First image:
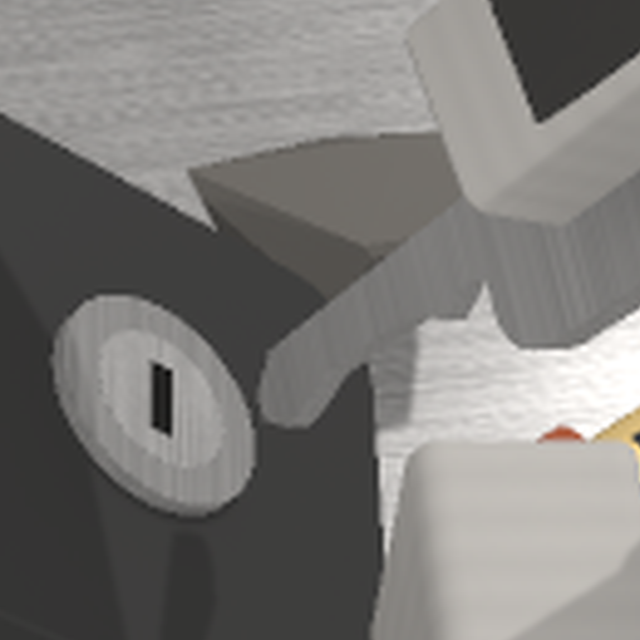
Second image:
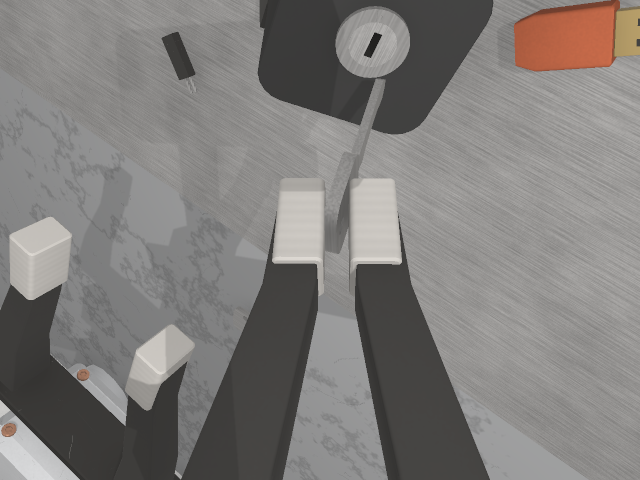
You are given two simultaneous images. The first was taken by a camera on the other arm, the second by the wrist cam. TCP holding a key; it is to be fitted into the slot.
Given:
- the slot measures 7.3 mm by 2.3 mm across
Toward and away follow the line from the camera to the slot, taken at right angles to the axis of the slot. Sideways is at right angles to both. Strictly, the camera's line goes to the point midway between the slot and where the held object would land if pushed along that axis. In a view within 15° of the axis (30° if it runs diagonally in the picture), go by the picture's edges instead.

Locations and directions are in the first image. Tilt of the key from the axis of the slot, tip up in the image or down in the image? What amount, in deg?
0 deg
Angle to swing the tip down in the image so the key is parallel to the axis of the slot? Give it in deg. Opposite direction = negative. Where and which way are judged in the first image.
0
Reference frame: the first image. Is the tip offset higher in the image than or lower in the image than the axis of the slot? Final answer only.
lower
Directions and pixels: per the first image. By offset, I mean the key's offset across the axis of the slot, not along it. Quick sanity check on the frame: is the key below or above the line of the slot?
Below
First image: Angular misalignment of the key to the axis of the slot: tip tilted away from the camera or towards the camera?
away
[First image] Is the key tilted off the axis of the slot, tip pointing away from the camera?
yes
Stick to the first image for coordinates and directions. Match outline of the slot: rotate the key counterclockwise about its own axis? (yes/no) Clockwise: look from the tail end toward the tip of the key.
no
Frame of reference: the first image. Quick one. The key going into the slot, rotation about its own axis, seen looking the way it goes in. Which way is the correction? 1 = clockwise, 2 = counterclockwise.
1
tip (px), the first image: (271, 406)
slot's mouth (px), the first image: (161, 398)
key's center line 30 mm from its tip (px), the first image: (485, 244)
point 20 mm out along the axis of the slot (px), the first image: (326, 263)
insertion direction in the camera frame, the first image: [-0.55, 0.42, 0.72]
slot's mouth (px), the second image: (372, 45)
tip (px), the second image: (381, 81)
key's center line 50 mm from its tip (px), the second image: (330, 237)
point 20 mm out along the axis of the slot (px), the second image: (376, 88)
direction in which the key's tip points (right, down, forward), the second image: [0.28, -0.84, 0.47]
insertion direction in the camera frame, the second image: [0.01, -0.77, 0.64]
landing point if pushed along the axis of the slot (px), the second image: (379, 64)
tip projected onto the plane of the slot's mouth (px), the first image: (201, 460)
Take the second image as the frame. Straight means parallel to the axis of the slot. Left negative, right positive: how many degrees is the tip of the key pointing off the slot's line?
17°
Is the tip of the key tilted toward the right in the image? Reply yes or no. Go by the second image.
yes
